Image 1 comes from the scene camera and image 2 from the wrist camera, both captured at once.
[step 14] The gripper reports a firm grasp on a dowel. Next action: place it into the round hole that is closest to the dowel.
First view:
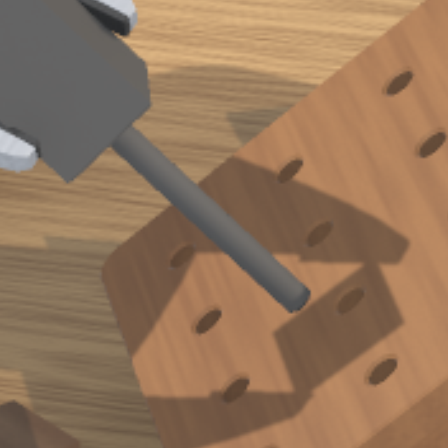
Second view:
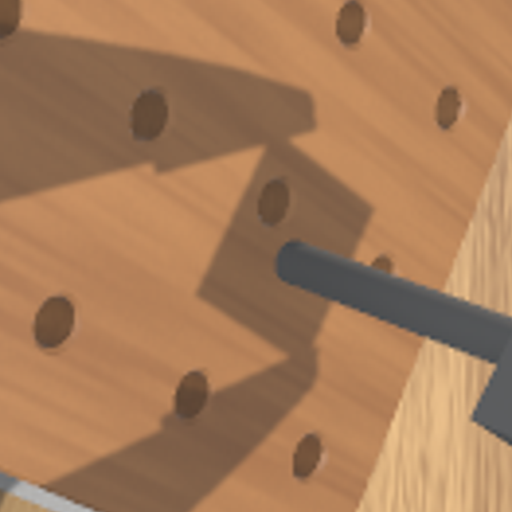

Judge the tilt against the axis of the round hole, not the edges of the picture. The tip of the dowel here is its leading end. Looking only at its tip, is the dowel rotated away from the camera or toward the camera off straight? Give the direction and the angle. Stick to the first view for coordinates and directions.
Toward the camera, 11°

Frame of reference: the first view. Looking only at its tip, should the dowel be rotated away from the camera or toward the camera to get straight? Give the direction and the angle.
Away from the camera, 11°

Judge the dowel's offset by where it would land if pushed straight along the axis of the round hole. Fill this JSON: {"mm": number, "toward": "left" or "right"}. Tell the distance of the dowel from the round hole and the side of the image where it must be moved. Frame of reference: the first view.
{"mm": 5, "toward": "right"}

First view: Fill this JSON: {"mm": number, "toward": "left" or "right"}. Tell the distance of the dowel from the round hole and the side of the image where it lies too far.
{"mm": 5, "toward": "left"}

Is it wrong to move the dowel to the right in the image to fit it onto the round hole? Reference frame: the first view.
No

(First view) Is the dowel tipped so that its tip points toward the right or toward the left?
Its tip points toward the right.
